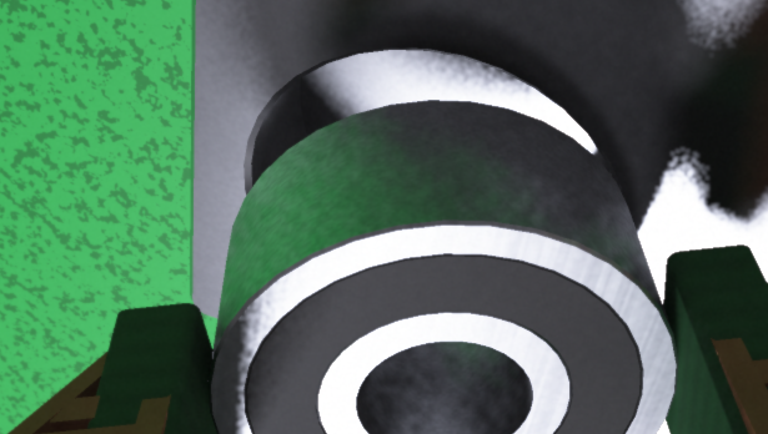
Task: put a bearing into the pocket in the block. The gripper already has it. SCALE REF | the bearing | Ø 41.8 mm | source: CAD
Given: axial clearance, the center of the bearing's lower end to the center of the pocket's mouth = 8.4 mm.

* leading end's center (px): (431, 270)
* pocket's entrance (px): (428, 217)
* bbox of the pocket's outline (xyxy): [250, 54, 621, 350]
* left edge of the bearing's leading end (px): (230, 237)
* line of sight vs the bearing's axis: 42°
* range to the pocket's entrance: 11.0 cm
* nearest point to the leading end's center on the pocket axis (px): (410, 269)
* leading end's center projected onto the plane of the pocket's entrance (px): (449, 218)
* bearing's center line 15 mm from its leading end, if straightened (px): (394, 381)
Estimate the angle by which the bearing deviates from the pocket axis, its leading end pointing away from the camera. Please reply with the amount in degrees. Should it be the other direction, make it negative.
6
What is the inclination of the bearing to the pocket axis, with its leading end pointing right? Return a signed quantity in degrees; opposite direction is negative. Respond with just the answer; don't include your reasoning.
-16
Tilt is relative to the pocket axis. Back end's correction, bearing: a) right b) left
b
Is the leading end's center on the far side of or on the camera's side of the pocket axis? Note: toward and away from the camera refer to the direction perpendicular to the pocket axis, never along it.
camera's side
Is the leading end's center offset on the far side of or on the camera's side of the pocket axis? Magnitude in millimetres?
camera's side, 0.9 mm
